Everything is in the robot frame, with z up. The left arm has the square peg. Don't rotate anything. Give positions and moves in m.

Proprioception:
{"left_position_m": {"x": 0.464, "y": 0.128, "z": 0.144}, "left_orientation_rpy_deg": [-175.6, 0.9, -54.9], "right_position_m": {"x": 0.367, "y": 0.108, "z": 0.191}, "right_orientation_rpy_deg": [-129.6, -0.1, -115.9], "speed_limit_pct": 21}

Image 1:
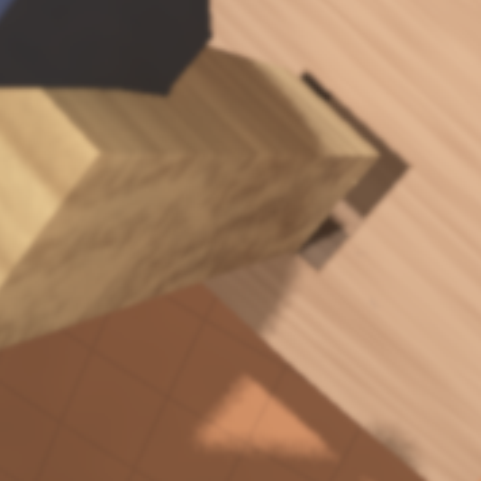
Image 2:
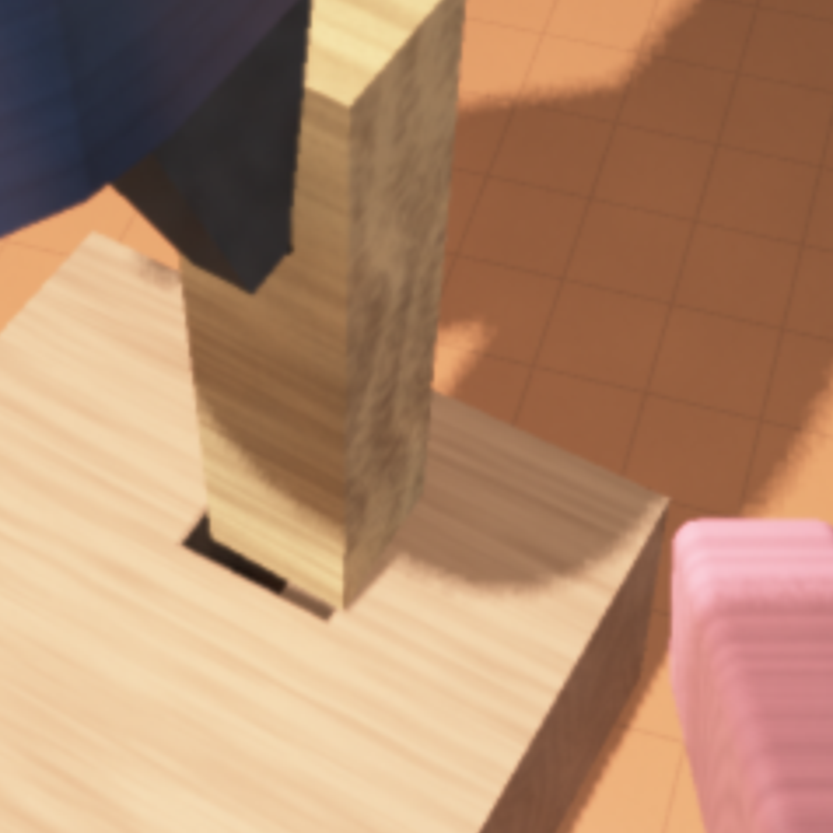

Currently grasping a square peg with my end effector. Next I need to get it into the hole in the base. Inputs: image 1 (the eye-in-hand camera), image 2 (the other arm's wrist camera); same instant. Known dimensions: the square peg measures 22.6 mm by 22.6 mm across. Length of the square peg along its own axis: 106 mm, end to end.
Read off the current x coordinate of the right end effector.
0.367
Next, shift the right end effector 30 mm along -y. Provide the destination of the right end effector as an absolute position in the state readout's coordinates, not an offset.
{"x": 0.367, "y": 0.078, "z": 0.191}
